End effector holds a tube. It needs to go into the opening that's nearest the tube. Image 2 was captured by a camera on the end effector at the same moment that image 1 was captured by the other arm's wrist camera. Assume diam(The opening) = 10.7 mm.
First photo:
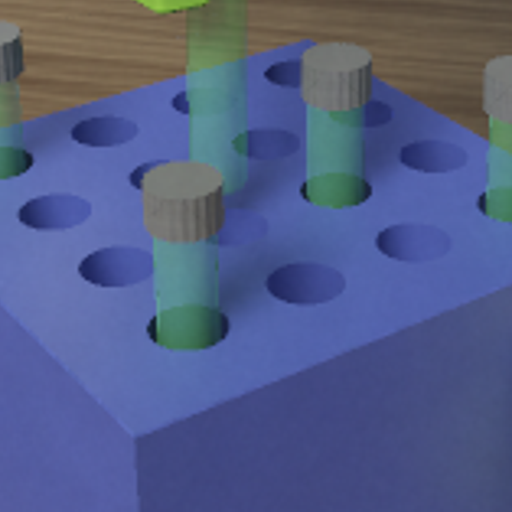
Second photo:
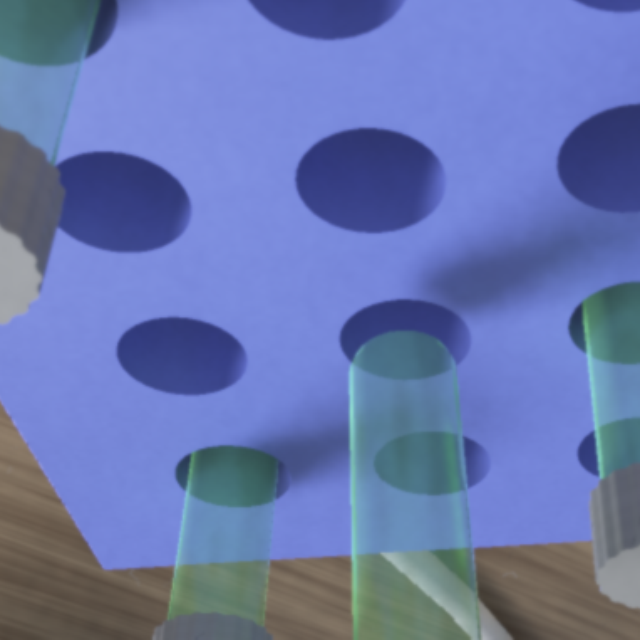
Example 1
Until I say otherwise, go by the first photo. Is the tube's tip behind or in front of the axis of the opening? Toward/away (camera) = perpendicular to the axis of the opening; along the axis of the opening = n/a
Behind

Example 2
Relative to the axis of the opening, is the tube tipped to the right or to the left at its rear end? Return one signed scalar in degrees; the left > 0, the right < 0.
-1

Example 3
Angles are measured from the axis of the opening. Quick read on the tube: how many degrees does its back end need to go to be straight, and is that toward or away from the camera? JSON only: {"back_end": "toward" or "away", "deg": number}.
{"back_end": "toward", "deg": 5}

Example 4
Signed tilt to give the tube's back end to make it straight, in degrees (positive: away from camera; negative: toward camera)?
-5°

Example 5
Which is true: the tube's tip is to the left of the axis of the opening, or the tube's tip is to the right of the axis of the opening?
Left

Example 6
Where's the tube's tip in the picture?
(217, 185)

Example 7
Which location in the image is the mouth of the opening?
(231, 226)

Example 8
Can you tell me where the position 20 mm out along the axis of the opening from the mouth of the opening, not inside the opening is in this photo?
(227, 100)

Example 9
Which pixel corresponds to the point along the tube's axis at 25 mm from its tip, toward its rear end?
(216, 17)

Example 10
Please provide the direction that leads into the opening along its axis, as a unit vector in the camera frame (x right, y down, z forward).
[0.01, 0.90, 0.44]

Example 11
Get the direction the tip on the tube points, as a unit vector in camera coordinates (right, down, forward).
[-0.01, 0.94, 0.35]

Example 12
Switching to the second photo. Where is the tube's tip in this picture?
(402, 362)

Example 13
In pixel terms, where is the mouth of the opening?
(405, 341)

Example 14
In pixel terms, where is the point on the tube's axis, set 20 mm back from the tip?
(415, 600)

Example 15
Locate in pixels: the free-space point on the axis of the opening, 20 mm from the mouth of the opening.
(401, 570)

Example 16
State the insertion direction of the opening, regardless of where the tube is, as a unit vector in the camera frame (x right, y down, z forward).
[0.00, -0.72, 0.69]

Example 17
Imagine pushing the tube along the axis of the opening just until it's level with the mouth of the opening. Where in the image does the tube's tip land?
(403, 311)

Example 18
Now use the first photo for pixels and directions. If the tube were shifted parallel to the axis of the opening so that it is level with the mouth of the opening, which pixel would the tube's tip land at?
(218, 215)

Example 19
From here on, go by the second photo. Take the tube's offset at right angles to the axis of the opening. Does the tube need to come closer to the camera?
No.
